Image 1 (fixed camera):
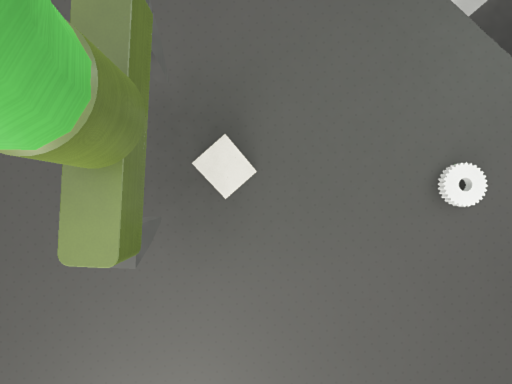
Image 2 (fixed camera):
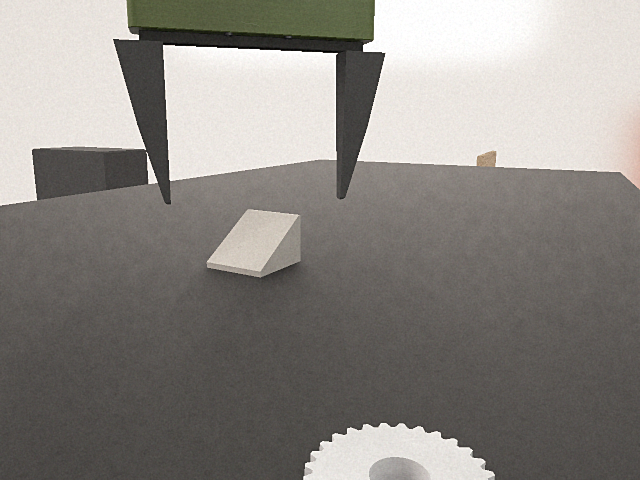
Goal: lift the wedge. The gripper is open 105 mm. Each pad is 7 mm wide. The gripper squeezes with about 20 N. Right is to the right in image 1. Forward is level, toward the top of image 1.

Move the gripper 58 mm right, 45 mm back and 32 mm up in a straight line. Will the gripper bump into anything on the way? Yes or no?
No
